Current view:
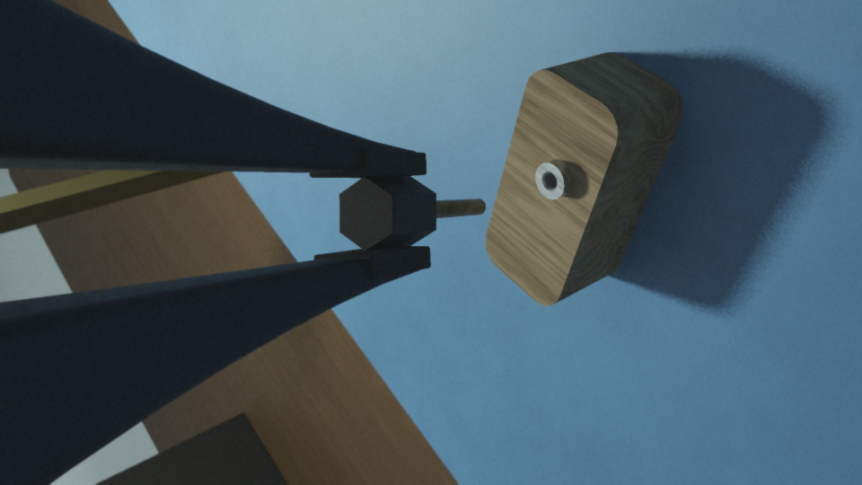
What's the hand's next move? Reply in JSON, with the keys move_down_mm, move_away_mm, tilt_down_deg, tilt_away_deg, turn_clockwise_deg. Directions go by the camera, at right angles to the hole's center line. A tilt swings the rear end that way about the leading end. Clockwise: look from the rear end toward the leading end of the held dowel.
{"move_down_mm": 0.6, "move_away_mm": -2.1, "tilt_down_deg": 8, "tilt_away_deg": 26, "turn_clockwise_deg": 0}
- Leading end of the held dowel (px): (478, 206)
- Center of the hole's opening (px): (549, 181)
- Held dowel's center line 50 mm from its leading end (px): (385, 212)
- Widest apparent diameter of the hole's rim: 17 px
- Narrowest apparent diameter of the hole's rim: 12 px
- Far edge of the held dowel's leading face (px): (471, 209)
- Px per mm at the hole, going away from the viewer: 2.3
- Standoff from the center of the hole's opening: 28.3 mm
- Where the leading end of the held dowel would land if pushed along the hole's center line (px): (544, 181)
